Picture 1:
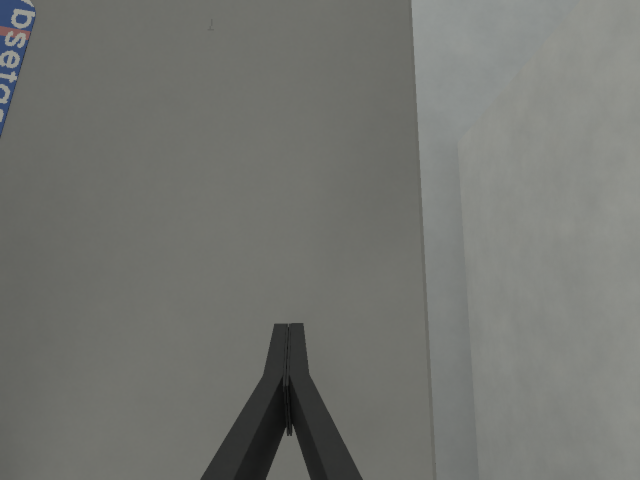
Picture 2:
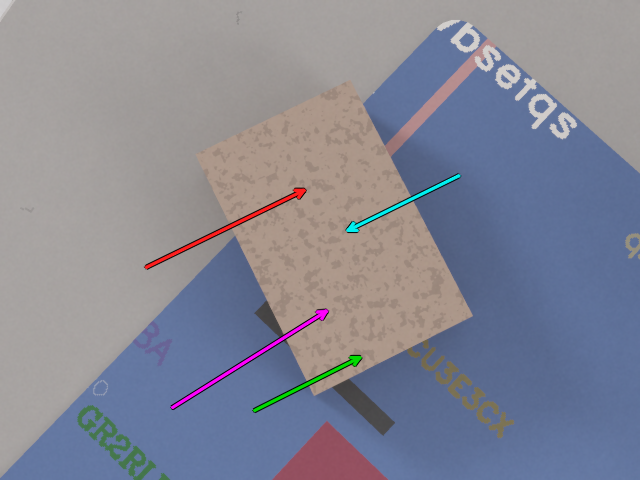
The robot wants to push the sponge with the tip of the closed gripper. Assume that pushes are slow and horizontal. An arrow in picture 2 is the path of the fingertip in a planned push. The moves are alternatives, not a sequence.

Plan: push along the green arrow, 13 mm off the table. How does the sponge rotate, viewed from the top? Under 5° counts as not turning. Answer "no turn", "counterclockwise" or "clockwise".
counterclockwise

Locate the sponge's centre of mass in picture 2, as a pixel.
(331, 239)

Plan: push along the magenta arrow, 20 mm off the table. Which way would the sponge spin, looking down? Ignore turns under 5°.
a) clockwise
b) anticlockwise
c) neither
b
